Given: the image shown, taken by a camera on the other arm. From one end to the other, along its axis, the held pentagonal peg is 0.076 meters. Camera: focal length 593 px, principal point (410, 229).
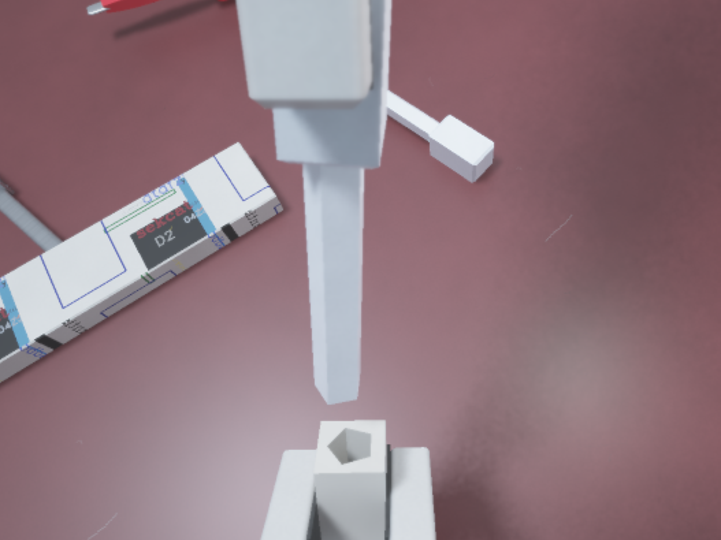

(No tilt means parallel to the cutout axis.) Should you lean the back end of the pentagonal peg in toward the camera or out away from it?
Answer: away
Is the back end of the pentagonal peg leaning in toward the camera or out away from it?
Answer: toward
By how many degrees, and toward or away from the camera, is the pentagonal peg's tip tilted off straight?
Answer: 9 degrees, away from the camera.
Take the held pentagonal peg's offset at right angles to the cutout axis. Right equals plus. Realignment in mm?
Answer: 1.5 mm
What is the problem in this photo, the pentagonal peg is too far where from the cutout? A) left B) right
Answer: A
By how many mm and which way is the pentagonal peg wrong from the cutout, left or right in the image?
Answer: 1.5 mm left
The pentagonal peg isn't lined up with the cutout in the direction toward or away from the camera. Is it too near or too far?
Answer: Too far
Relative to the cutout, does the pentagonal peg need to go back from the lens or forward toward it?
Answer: Forward toward the lens, 1.7 mm.
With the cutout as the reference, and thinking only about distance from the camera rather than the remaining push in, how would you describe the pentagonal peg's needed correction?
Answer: Closer to the camera
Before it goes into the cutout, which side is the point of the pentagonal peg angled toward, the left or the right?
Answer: It's angled toward the left.
